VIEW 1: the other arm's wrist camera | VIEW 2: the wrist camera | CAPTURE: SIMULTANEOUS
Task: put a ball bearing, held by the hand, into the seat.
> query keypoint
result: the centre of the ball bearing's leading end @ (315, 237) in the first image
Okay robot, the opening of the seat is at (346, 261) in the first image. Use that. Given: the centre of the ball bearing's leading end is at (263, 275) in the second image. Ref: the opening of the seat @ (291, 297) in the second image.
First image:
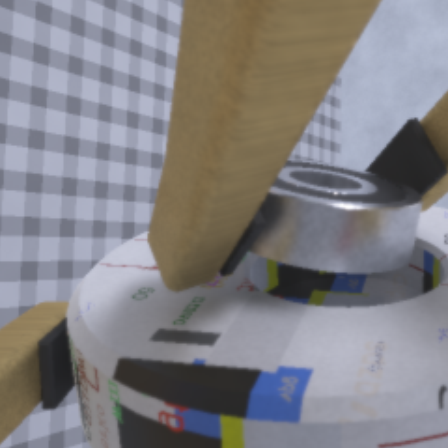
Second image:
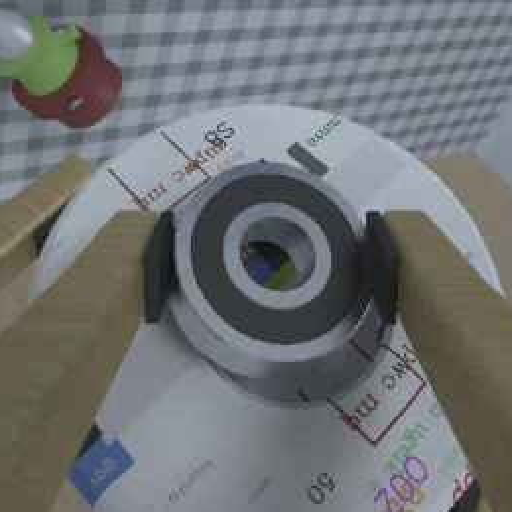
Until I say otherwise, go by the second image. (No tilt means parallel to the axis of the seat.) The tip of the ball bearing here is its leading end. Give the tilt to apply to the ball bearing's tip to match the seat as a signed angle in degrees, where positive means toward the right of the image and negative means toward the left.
+11°

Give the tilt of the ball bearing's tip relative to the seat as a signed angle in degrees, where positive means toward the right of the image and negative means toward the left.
-11°

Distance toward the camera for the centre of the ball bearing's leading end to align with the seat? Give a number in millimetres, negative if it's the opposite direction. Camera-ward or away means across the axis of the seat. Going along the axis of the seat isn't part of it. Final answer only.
0.7

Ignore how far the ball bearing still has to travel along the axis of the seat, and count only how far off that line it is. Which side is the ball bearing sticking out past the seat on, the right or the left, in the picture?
left

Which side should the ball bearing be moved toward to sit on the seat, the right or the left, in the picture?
right

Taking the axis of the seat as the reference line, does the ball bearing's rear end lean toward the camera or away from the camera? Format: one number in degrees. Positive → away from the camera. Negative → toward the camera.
-1

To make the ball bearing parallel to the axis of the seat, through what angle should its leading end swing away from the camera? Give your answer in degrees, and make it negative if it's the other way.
-1

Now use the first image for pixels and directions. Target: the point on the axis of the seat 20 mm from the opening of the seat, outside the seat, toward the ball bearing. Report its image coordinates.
(345, 153)

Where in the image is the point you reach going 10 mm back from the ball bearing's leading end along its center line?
(325, 182)

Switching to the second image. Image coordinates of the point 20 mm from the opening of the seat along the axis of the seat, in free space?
(302, 247)

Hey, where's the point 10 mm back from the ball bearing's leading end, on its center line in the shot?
(277, 254)

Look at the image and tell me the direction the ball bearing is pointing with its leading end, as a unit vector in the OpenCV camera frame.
[-0.23, 0.58, 0.78]

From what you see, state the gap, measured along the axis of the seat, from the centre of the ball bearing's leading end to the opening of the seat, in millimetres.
5.4 mm

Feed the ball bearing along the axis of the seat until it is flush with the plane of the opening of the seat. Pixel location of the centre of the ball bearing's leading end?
(261, 288)

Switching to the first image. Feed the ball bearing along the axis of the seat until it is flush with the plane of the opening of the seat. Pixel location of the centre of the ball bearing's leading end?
(316, 265)
